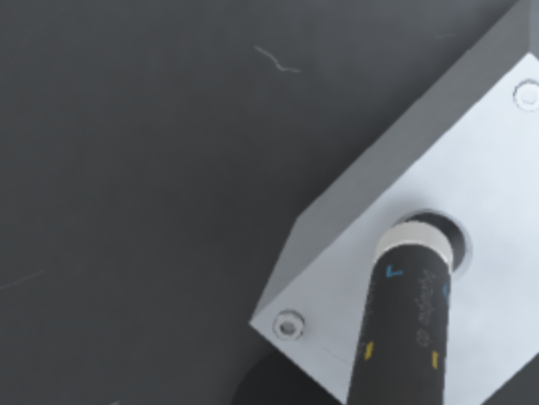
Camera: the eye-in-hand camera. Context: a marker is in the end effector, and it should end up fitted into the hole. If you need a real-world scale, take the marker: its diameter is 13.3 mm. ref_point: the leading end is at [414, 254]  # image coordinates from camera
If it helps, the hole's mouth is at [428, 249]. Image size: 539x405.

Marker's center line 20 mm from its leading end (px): [406, 315]

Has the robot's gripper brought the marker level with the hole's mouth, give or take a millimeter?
No
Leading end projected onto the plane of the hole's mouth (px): [422, 218]

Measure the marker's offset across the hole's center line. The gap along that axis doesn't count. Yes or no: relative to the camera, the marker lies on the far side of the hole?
No

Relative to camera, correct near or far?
Far

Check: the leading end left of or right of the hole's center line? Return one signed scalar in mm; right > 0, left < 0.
-2.4

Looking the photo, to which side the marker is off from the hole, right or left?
Left

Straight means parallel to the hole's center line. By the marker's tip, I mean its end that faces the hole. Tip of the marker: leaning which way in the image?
Left
